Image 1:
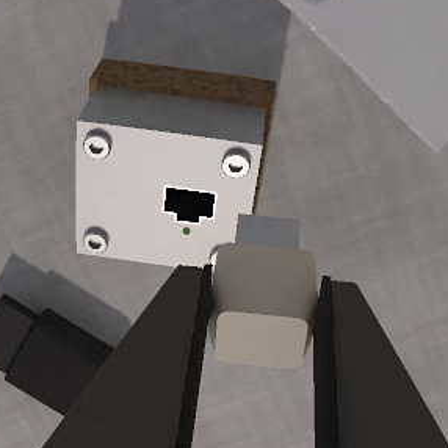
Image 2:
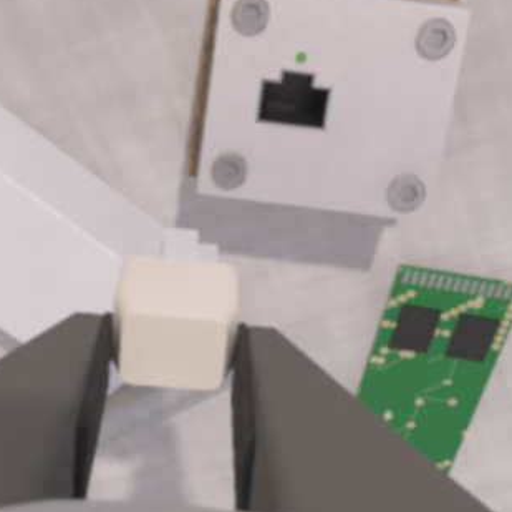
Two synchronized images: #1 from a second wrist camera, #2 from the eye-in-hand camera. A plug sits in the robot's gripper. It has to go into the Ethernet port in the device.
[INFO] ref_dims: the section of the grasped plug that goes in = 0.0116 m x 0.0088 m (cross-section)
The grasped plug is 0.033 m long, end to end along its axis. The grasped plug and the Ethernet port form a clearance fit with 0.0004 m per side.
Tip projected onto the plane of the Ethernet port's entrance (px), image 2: [184, 201]
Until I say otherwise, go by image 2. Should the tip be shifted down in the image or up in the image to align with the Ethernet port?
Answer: Up
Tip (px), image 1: [266, 230]
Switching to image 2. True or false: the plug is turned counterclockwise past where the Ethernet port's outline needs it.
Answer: True
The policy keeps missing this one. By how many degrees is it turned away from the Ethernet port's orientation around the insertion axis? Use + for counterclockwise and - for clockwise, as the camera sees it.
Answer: 3°
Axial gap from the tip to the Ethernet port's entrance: 37 mm
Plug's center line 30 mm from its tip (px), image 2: [173, 342]
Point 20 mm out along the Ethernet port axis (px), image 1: [178, 250]
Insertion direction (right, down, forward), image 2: [0.00, -0.34, 0.94]
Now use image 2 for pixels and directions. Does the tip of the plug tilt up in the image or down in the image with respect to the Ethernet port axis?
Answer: Up
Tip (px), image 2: [179, 260]
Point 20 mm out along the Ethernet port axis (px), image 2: [301, 126]
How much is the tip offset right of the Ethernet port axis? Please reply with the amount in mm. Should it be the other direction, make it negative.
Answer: -20
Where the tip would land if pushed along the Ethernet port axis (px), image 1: [272, 140]
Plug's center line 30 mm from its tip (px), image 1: [261, 328]
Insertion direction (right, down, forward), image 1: [0.02, -0.60, 0.80]
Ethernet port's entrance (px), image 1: [189, 202]
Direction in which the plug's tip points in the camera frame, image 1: [0.02, -0.54, 0.84]
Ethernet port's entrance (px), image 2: [293, 104]
